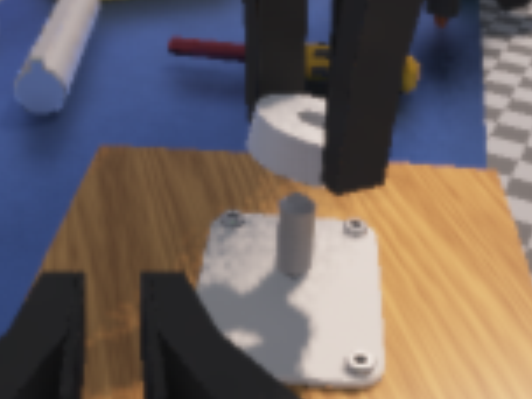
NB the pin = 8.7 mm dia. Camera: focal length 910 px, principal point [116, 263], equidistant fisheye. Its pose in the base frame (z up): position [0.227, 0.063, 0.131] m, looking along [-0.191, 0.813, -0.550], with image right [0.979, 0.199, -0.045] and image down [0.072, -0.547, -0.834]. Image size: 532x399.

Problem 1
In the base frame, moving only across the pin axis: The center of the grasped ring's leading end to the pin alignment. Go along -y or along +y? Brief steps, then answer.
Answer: Move right ≈ -1.7 mm, along [1.00, -0.01, 0.00]
Move farther from the camera ≈ 2.9 mm, along [0.01, 1.00, 0.00]
y: -1.7 × -0.01 + 2.9 × 1.0 = 2.9 mm
So: +y
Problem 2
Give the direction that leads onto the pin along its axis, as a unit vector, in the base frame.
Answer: [0.00, 0.00, -1.00]
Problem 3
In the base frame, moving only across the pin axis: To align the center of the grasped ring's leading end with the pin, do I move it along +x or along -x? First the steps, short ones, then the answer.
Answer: Move right ≈ -1.7 mm, along [1.00, -0.01, 0.00]
Move farther from the camera ≈ 2.9 mm, along [0.01, 1.00, 0.00]
x: -1.7 × 1.0 + 2.9 × 0.01 = -1.7 mm
So: -x
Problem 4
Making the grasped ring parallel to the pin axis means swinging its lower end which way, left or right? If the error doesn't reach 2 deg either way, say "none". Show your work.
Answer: Lower end at [308, 159]
10 mm back along its center line: [319, 117]
If it were straight, that would be at [310, 117]
The difference has a component of 9.3 px right
At about 4.73 px/mm, that's 9.3 / 4.73 = 2.0 mm
Its top leans asin(2.0 / 10) = 12° that way, so its lower end points left
So: Right
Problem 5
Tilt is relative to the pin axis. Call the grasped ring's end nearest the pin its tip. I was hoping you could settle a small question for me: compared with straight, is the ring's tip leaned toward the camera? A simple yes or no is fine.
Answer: Yes
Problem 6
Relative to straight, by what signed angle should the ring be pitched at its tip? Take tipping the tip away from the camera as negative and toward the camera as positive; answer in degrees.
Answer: -4°
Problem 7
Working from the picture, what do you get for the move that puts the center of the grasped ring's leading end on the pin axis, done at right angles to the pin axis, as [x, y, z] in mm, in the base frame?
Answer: [-1.6, 3.0, 0.0]
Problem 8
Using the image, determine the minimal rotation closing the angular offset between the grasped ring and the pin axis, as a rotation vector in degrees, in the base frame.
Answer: [4, -11, 0]
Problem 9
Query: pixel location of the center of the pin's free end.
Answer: [298, 198]
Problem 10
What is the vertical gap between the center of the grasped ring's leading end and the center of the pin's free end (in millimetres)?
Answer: 11.5 mm
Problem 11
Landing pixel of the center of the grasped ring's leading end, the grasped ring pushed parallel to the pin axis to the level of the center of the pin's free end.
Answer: [304, 205]
